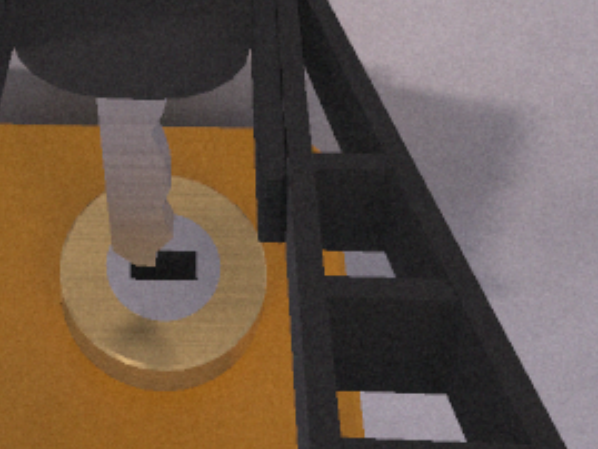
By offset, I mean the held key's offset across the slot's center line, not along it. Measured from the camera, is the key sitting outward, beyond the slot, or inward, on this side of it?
Inward

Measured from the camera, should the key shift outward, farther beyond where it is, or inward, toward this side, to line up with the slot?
Outward

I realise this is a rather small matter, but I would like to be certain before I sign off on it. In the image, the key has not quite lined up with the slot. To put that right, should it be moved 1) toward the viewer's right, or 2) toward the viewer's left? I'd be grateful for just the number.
1

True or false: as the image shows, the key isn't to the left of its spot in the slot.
False

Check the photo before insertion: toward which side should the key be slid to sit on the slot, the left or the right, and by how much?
The right, 2 mm

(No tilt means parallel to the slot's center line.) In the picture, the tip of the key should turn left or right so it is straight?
left

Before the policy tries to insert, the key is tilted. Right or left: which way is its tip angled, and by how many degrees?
Right, 3 degrees
